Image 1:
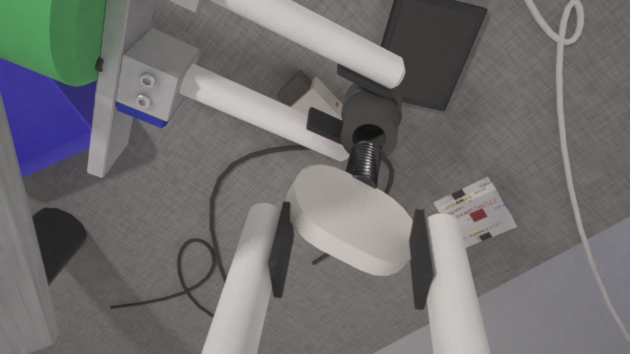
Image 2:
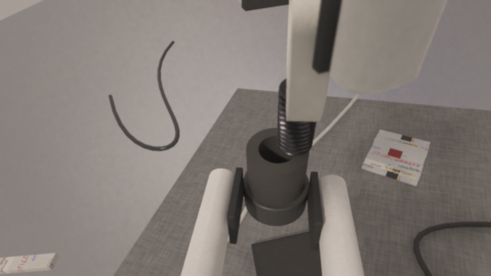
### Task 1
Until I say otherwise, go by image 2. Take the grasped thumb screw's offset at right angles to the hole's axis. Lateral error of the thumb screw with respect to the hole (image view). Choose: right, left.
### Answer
Right
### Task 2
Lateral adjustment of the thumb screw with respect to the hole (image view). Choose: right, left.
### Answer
Left
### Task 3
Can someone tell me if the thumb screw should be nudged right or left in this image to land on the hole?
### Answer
It should be nudged left.
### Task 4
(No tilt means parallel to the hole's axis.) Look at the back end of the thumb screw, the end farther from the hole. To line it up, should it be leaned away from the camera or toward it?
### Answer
Away
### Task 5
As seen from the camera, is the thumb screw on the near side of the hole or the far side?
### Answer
far
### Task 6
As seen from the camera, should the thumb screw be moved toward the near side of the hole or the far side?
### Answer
near
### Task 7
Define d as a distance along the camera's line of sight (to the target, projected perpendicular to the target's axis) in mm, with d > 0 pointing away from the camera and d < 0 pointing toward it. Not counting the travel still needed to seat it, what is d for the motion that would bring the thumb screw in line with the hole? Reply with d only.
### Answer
-2.0
